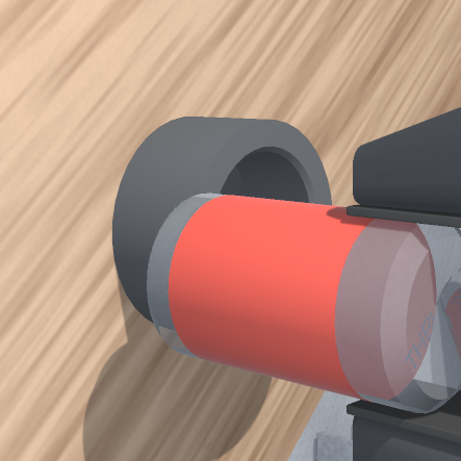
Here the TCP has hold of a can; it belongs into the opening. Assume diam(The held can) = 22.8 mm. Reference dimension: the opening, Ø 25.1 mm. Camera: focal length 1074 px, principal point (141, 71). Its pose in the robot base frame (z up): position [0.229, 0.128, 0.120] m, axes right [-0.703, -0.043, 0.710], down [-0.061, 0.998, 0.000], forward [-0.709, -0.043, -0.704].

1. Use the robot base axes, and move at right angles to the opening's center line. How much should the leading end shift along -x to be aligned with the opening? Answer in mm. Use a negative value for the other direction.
17
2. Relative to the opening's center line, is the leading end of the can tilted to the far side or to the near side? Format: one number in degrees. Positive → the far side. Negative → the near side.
0
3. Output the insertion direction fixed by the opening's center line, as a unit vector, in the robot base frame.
[0.00, 0.00, -1.00]
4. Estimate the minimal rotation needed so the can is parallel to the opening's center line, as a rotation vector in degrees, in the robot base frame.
[0, 0, 0]
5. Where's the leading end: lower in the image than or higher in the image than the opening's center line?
Lower
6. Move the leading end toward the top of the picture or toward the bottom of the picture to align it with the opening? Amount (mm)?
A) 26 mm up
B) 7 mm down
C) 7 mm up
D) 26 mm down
C
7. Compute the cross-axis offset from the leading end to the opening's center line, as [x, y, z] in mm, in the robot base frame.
[-17.2, -4.8, 0.0]
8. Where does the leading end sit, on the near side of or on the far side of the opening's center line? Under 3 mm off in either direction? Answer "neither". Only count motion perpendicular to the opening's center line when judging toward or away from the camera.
Near side
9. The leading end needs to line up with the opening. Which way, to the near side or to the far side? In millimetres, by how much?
16 mm to the far side
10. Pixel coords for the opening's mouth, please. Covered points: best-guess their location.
(267, 232)
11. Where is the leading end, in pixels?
(192, 271)
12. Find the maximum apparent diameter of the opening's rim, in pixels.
163
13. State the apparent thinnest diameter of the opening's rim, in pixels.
100
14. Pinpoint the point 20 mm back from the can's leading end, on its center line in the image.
(307, 292)
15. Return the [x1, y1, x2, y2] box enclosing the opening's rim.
[214, 152, 315, 314]
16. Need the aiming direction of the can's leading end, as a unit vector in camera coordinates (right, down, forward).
[-0.71, 0.00, 0.70]
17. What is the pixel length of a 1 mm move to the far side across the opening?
4.0
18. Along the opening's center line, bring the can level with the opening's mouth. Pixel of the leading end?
(191, 271)
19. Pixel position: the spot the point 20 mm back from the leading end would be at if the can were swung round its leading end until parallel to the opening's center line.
(307, 292)
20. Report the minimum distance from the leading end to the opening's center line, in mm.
18
